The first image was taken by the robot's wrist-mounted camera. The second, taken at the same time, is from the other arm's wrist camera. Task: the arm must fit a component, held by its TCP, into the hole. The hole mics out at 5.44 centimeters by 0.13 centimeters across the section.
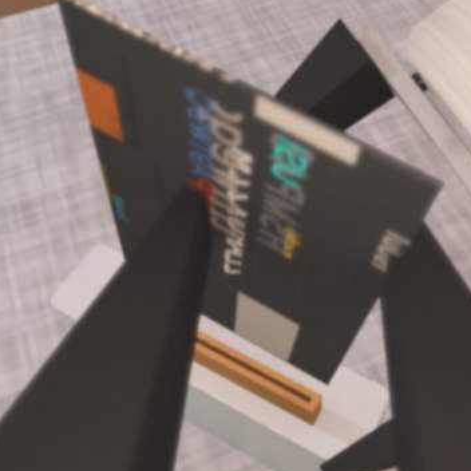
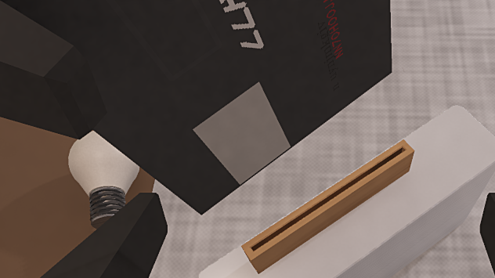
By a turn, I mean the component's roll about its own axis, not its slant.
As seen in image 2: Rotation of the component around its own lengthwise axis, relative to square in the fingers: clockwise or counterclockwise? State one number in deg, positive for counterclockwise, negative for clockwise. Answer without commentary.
-28
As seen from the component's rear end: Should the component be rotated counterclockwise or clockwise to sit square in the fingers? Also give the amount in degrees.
counterclockwise, 28°
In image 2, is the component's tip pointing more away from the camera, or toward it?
away
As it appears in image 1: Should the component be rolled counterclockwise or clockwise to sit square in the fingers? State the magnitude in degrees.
counterclockwise, 28°
